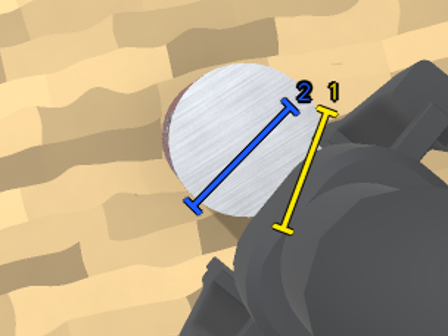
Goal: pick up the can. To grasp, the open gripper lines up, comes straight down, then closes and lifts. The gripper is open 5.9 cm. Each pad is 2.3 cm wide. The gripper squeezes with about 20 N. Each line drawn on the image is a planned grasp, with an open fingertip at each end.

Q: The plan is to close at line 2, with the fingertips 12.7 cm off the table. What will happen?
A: The fingers miss it, and close on air.
